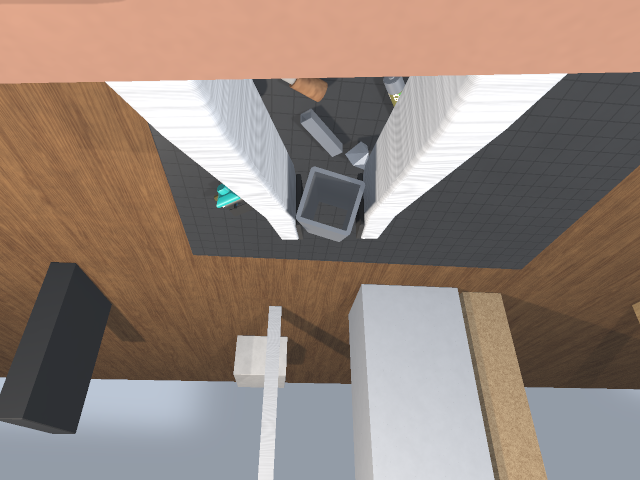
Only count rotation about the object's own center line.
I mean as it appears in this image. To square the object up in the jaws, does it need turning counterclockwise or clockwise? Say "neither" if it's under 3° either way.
Counterclockwise
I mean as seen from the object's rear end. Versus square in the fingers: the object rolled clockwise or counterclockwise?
Clockwise
